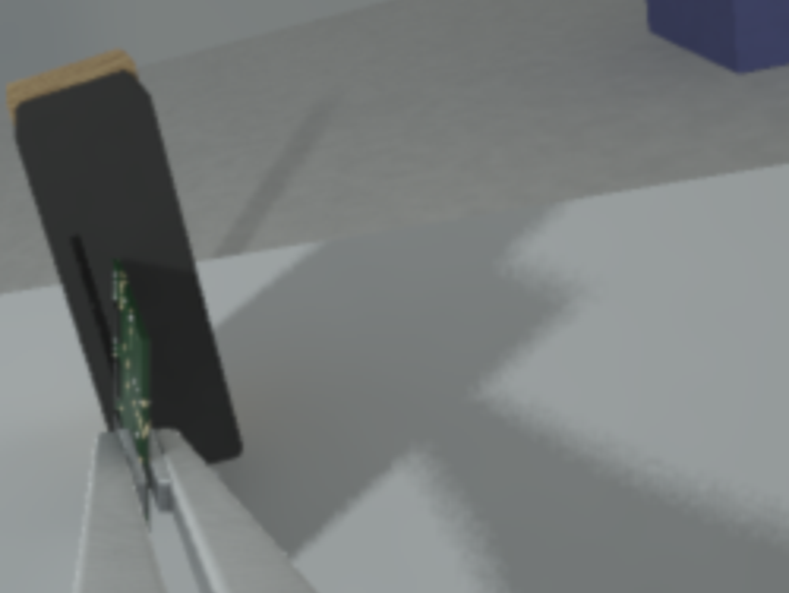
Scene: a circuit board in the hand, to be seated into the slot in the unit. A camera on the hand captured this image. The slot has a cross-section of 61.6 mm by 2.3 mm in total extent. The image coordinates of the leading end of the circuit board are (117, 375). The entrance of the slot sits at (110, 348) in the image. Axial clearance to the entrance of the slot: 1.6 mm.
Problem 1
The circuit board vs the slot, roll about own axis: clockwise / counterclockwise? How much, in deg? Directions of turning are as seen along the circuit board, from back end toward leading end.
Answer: 15° clockwise
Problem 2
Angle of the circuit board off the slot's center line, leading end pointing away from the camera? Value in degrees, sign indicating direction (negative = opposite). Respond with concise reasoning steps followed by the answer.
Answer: If it were straight, the circuit board would be seen about 29° from end-on
It's seen about 27° from end-on
Its back end leans 29 - 27 = 2° closer to the camera, so its leading end points farther from the camera
Final answer: +2
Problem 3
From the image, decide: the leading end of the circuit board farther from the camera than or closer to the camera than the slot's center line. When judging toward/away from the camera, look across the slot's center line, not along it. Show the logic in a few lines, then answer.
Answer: Leading end at (117, 375), slot at (110, 348)
Gap along the axis ≈ 1.6 mm
Pushed straight in, it lands at (116, 372)
Its miss has a component of 24.3 px farther from the camera
Scale that way ≈ 3.6 px/mm
Offset = 24.3 / 3.6 = 6.8 mm
Final answer: Farther
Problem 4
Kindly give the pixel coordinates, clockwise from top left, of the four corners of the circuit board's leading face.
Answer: (112, 262), (119, 262), (122, 479), (116, 479)
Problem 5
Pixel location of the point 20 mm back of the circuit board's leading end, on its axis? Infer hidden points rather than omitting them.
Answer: (127, 414)
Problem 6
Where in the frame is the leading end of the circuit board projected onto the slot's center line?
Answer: (110, 351)
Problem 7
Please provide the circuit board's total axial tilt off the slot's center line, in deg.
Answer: 3
